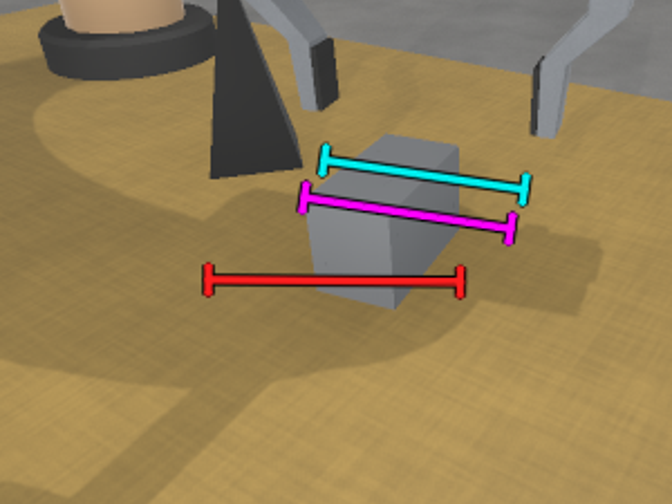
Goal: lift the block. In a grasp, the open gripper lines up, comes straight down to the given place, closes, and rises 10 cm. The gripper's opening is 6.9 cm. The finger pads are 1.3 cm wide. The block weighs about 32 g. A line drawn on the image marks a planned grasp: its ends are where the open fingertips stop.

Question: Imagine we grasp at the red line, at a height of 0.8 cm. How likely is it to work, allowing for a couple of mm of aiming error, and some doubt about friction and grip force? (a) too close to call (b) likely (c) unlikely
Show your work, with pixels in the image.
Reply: Open fingertips: (208, 279) and (460, 281)
Way in: clear.
The fingers overlap it by 2.2 cm from their tips.
They only catch its edge, so the first finger pushes it aside.
Answer: c
